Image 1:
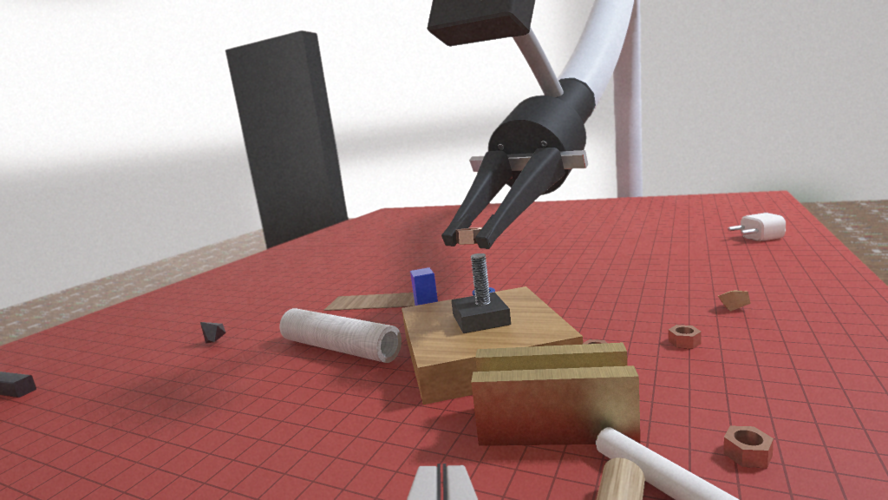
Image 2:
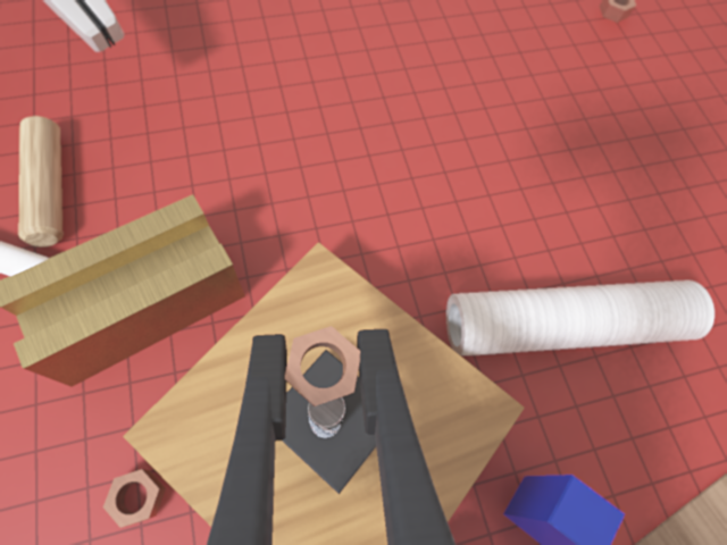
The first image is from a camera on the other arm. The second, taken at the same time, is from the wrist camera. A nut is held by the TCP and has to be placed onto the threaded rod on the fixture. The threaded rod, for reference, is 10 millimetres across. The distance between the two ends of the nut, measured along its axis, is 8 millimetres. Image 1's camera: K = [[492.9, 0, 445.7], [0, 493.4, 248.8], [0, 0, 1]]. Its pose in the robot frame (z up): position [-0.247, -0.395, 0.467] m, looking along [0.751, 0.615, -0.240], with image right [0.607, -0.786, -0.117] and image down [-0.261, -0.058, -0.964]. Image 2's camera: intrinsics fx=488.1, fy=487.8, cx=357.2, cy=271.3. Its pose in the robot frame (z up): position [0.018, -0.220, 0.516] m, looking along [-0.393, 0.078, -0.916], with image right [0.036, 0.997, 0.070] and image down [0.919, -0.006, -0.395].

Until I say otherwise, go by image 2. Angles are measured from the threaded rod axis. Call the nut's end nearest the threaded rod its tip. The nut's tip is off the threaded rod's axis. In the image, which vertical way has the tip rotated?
Up

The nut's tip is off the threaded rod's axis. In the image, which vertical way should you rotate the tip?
Down

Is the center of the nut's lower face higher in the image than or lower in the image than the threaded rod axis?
higher

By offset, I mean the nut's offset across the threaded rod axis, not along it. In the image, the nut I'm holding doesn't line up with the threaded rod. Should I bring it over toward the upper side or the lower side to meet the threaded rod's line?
lower

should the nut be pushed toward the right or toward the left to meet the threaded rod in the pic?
toward the right

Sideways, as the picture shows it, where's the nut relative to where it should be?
Too far left
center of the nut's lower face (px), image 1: (470, 242)
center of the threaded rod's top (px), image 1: (478, 255)
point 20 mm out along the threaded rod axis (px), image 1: (474, 224)
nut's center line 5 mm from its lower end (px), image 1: (470, 234)
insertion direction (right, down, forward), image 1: [0.12, 0.96, 0.24]
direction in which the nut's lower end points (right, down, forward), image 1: [0.07, 0.99, 0.12]
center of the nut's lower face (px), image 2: (321, 368)
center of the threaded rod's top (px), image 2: (326, 407)
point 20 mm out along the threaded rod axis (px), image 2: (327, 395)
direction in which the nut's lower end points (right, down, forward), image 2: [-0.11, 0.28, 0.95]
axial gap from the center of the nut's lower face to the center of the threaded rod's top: 10.3 mm
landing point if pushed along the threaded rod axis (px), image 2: (321, 376)
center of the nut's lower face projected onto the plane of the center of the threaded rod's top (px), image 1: (472, 258)

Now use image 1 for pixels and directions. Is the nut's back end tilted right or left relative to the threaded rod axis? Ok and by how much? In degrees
right, 2°
